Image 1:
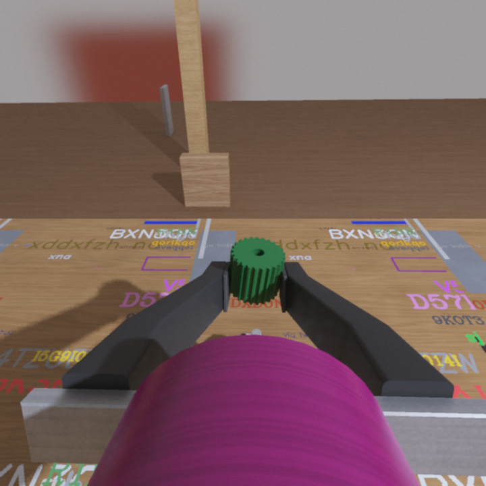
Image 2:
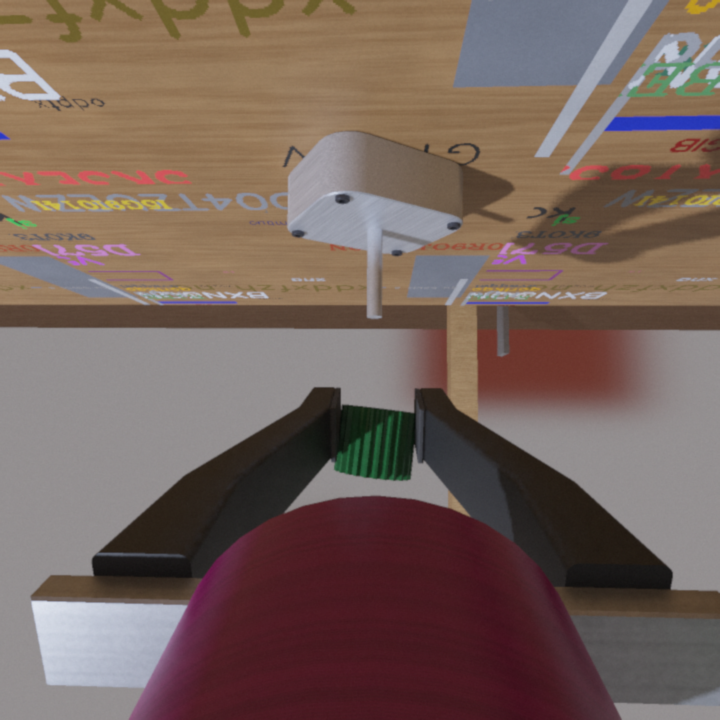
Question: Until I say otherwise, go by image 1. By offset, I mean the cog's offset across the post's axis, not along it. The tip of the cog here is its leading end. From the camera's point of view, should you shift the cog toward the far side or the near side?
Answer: The near side

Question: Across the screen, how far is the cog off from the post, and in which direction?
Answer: 2.2 mm to the left

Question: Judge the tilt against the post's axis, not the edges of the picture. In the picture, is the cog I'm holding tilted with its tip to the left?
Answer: Yes

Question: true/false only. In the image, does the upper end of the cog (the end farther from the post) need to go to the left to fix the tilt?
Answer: true
